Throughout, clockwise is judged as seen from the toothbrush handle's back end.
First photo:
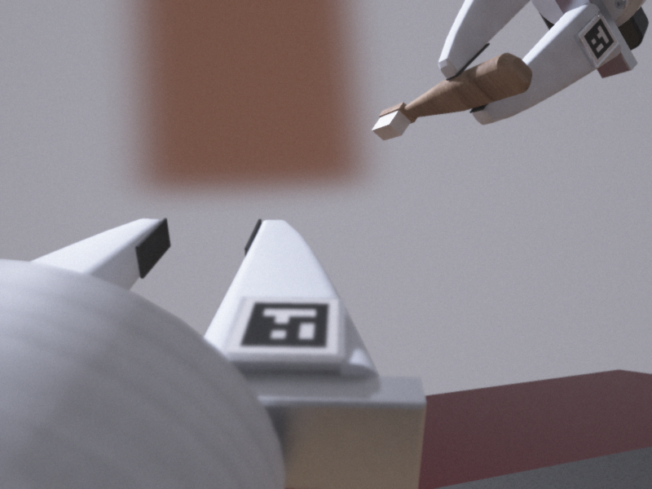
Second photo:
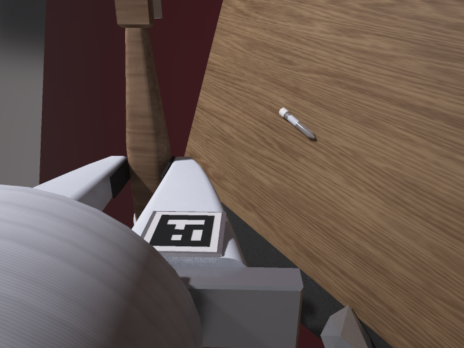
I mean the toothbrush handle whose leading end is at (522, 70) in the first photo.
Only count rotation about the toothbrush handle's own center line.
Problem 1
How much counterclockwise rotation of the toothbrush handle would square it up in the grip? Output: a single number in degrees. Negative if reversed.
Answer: 10
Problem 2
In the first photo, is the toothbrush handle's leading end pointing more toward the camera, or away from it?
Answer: Toward
